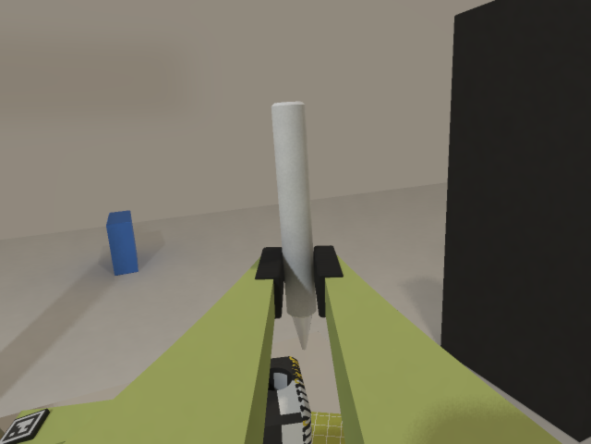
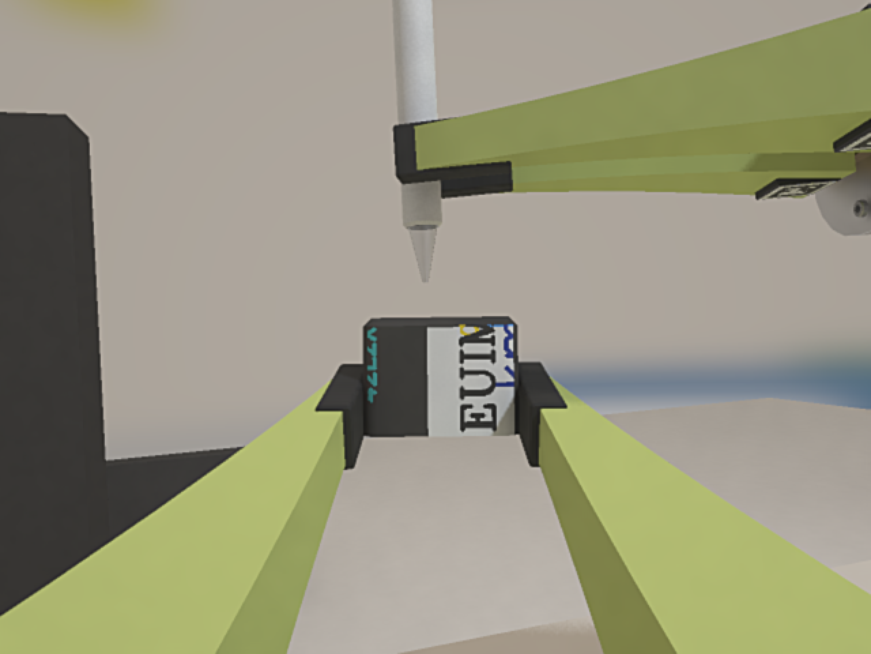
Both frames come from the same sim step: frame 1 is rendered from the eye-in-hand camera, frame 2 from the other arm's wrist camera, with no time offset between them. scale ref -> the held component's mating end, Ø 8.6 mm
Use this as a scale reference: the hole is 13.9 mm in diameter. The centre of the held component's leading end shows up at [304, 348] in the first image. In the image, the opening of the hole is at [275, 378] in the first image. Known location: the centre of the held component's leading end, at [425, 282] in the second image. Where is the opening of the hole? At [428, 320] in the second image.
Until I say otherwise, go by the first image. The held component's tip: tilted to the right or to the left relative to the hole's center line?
right
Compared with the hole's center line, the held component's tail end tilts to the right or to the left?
left
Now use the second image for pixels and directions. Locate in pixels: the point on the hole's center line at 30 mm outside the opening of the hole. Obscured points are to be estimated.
[427, 209]
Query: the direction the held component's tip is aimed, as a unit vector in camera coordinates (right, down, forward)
[0.05, 1.00, 0.00]
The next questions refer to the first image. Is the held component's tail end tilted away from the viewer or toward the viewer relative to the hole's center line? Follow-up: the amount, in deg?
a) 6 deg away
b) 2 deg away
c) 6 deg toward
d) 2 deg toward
b
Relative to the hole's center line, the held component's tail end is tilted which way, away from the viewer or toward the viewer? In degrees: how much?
2 deg away
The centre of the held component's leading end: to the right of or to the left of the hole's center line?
right
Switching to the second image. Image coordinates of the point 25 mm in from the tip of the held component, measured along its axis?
[421, 197]
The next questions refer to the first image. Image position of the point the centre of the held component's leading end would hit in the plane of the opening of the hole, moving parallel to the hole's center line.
[304, 373]
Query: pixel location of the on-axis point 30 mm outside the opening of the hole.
[271, 311]
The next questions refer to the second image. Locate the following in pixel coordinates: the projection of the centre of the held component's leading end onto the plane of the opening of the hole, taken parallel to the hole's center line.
[425, 321]
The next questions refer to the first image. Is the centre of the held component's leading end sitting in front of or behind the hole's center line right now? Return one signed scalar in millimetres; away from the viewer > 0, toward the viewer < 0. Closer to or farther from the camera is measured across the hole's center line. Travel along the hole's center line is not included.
2.4
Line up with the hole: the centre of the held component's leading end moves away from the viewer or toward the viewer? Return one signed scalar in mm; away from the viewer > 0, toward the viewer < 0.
-2.4
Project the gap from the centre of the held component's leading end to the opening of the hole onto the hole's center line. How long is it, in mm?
11.5 mm
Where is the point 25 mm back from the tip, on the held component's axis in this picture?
[300, 291]
